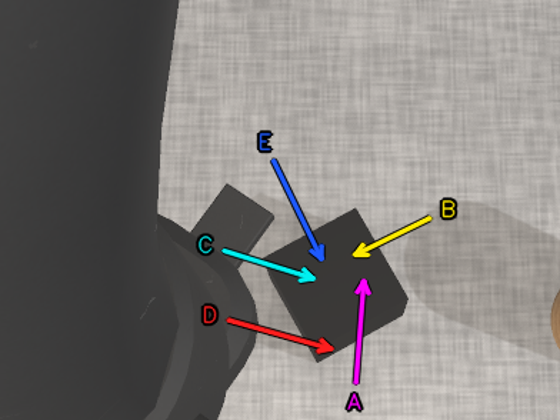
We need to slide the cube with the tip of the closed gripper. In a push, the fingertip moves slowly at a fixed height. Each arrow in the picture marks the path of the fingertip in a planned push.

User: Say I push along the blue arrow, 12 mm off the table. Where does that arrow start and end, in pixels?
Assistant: From (273, 160) to (321, 258)

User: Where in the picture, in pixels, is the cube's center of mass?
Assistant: (335, 287)

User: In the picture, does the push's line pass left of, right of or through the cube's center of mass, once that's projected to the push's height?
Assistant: Through it

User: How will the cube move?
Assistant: It slides along with almost no turn.
